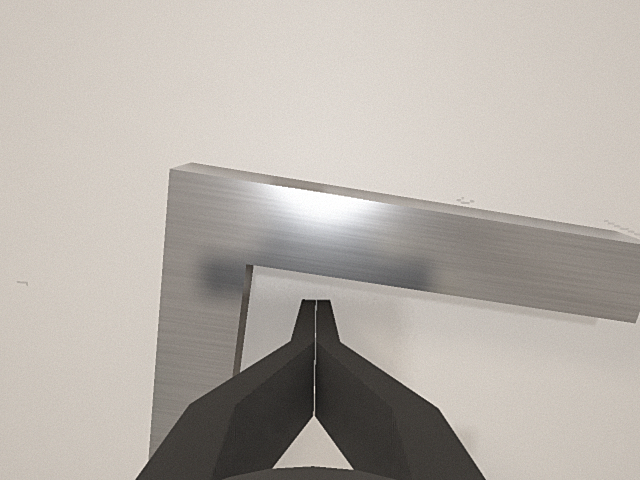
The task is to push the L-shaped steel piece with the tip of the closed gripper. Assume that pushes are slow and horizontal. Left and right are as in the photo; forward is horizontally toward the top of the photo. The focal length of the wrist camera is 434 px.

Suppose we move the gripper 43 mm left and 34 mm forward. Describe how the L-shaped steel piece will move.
It slides, and turns clockwise by about 10° (seen from above).
